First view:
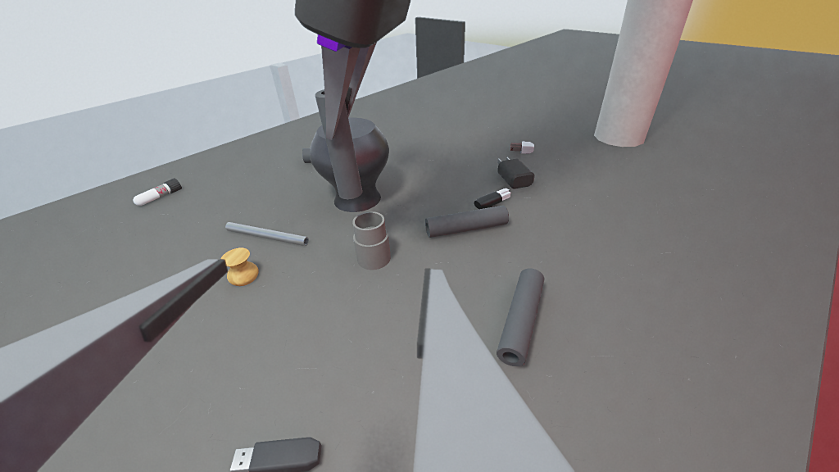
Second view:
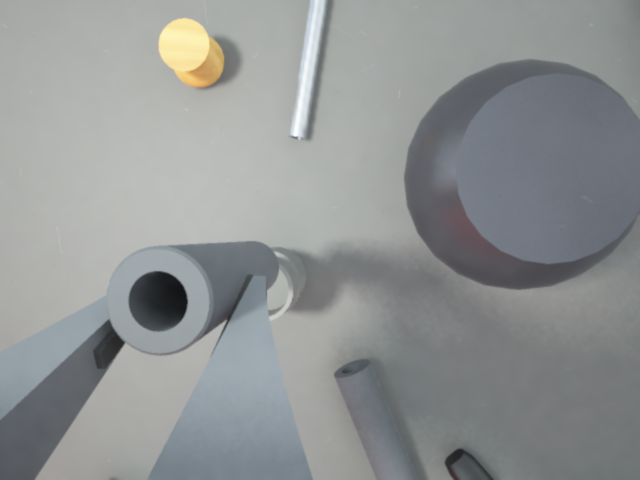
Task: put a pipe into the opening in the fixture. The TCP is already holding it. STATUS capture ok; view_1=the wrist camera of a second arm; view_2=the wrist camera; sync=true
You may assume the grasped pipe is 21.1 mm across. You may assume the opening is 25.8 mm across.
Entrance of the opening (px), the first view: (368, 220)
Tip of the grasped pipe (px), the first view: (350, 193)
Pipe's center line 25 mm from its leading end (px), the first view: (345, 167)
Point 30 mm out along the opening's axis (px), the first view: (364, 192)
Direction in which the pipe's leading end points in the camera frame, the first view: [0.08, 0.79, 0.61]
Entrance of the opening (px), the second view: (261, 289)
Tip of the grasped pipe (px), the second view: (252, 267)
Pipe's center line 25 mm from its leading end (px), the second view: (237, 273)
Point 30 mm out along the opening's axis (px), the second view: (246, 302)
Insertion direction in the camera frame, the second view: [0.06, -0.06, 1.00]
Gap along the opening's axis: 27.8 mm
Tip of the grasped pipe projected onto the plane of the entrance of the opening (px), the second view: (265, 260)
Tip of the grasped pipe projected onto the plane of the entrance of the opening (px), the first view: (355, 218)
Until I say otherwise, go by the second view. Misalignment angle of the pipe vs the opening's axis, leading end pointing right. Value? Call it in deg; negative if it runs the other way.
0
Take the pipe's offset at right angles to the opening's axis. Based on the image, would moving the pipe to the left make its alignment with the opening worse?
No
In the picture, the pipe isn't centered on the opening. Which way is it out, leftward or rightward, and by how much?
Rightward, 1.9 mm
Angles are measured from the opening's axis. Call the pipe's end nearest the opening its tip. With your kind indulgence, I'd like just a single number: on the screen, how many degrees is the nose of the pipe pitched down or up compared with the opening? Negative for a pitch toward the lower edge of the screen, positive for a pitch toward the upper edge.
-2°
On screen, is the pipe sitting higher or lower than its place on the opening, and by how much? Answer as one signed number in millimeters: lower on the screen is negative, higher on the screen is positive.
+13.5 mm
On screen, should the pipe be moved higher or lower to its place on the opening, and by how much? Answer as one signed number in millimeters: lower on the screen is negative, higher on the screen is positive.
-13.5 mm
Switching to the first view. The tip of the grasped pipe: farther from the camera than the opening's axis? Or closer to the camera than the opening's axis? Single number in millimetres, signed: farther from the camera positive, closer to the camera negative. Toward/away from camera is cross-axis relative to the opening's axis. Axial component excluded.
6.7
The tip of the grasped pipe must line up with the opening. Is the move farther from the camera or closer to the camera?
Closer
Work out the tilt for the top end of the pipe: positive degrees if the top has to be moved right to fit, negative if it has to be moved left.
+2°
